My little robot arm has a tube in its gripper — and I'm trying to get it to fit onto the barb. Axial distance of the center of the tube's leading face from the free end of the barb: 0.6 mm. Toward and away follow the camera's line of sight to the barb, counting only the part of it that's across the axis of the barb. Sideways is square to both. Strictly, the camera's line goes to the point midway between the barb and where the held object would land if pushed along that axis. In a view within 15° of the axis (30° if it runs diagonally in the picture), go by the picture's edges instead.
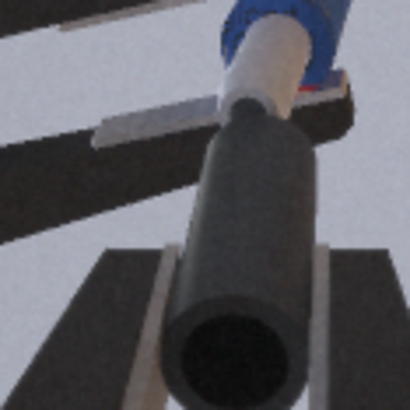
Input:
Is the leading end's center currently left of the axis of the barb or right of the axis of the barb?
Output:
right

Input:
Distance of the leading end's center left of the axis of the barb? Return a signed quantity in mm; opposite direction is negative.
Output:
-3.4

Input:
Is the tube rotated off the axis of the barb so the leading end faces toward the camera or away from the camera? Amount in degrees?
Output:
2° away

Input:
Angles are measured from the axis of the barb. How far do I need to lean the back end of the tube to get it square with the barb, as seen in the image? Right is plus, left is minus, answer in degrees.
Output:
-4°

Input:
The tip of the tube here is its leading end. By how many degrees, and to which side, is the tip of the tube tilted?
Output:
4° to the left

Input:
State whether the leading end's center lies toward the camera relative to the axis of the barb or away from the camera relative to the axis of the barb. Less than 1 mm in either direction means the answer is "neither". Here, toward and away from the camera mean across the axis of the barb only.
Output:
away

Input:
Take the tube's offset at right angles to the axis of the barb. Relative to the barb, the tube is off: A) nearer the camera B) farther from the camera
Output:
B

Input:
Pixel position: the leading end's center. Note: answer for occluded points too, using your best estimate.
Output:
[261, 166]

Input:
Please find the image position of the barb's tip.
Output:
[247, 115]

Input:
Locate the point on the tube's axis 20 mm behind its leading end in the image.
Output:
[251, 238]

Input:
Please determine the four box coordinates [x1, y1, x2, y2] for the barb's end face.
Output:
[218, 86, 278, 144]

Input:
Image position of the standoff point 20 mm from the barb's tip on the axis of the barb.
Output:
[219, 182]

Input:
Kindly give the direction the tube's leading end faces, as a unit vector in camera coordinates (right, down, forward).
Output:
[-0.02, -0.31, 0.95]

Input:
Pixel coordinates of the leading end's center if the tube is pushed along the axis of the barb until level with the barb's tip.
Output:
[261, 164]

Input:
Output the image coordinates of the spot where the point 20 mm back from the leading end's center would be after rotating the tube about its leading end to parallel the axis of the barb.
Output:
[235, 238]
